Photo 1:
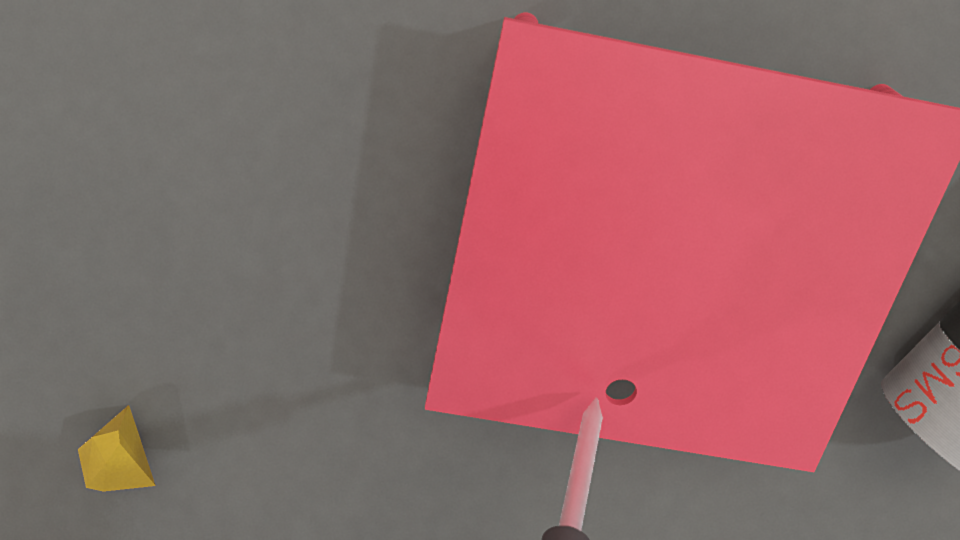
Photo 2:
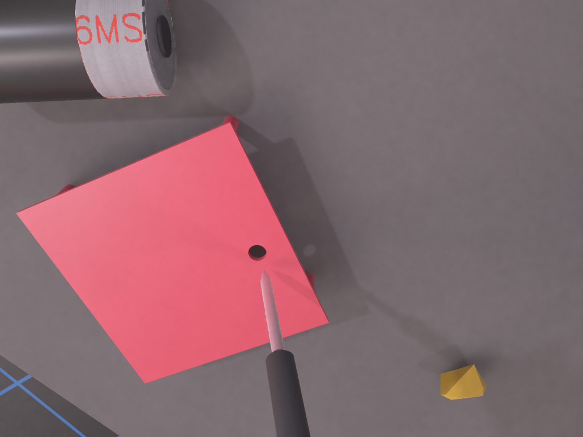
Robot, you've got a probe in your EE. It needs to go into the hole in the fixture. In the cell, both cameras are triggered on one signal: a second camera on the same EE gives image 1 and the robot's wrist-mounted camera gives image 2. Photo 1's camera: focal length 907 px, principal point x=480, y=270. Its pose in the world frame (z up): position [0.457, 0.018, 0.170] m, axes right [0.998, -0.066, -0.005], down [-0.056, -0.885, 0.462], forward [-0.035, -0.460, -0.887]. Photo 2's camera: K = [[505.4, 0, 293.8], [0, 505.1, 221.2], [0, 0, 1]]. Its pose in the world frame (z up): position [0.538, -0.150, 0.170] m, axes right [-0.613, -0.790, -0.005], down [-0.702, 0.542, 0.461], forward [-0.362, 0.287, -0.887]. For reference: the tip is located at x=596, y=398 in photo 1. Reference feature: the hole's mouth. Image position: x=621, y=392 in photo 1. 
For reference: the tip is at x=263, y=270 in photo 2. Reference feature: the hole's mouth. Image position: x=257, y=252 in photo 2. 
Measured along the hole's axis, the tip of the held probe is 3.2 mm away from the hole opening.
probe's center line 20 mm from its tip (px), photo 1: x=581, y=470
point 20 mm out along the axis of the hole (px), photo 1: x=636, y=459
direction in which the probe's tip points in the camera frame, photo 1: [0.23, -0.50, 0.84]
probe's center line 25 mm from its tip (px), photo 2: x=273, y=326
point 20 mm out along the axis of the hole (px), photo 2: x=252, y=287
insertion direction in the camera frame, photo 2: [0.01, -0.46, 0.89]
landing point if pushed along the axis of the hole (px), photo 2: x=264, y=265
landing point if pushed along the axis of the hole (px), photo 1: x=594, y=388
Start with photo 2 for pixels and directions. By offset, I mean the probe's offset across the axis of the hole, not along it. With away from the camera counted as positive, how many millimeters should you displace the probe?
-4.4 mm
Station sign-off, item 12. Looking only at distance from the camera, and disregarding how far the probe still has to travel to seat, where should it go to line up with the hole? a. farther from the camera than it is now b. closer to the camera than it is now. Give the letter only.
b
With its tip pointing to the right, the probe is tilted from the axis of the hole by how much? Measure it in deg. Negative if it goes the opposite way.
-11.0
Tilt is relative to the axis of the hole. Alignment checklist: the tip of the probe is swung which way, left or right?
left
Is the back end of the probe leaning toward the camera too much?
No
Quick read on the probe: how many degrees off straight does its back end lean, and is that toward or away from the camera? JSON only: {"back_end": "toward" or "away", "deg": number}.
{"back_end": "away", "deg": 7.8}
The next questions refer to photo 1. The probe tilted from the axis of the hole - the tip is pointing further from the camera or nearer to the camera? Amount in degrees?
0.0°
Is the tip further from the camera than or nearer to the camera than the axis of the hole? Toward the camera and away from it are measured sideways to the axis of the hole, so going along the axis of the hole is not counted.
nearer
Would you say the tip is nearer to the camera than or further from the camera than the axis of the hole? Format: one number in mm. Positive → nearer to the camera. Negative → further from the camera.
2.0
